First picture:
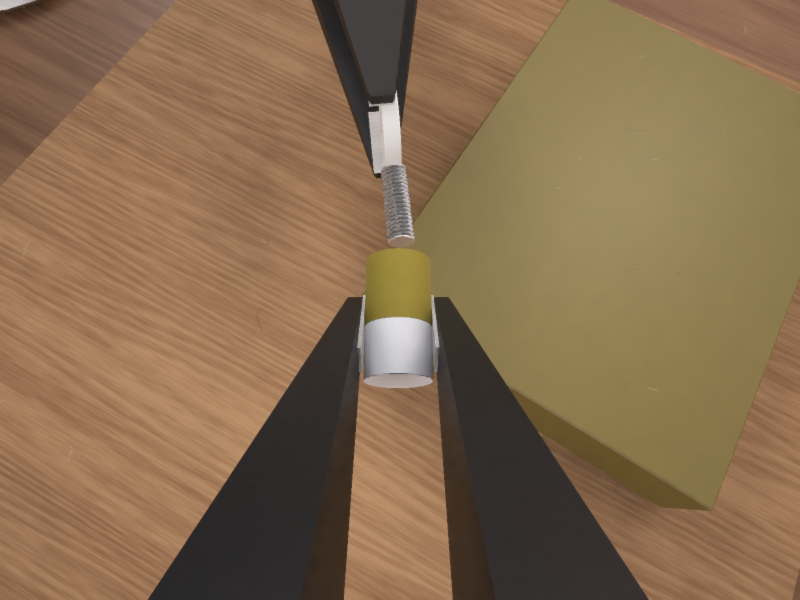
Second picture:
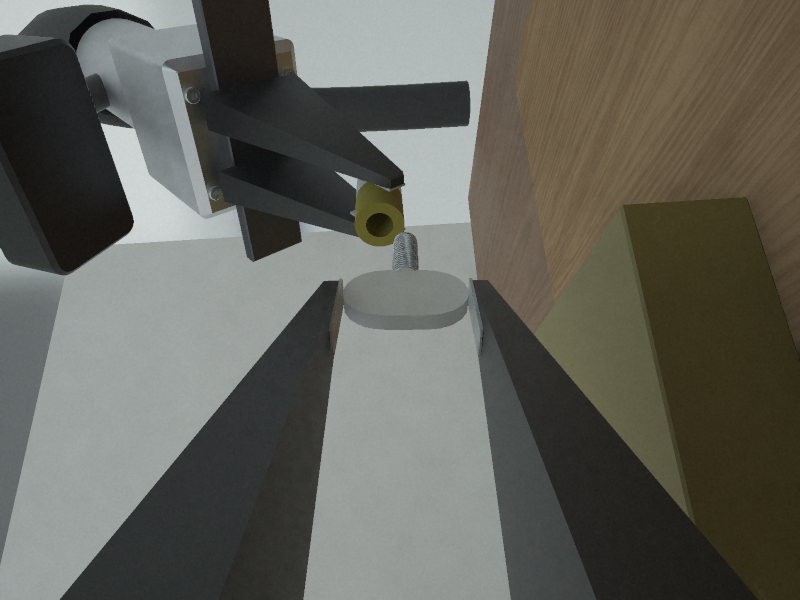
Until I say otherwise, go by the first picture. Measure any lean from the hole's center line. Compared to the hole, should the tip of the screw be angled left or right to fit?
Left.
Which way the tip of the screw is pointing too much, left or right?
It points too much to the right.
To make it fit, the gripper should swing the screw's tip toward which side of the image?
Left
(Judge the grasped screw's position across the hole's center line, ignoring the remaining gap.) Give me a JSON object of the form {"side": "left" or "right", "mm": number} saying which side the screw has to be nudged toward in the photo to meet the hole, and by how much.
{"side": "left", "mm": 0.7}
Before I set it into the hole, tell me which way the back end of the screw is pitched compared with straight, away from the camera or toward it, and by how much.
Toward the camera by 3°
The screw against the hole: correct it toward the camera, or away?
toward the camera
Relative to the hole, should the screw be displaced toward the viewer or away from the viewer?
Toward the viewer
